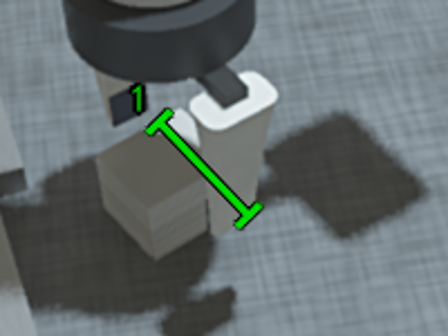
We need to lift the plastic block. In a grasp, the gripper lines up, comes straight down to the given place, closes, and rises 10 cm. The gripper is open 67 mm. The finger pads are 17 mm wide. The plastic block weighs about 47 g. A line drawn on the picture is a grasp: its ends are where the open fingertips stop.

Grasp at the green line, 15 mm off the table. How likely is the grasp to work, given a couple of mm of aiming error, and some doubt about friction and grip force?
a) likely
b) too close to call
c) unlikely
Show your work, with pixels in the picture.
Open fingertips: [159, 122] and [248, 215]
Way in: clear.
The fingers overlap it by 18 mm from their tips.
Width at the pads: 37 mm
Once gripped, the pads press on it head-on.
Weight: about 47 g
Center of mass: [167, 183], 18 mm horizontally from the middle of where it's gripped
The pads can hold that.
Answer: a
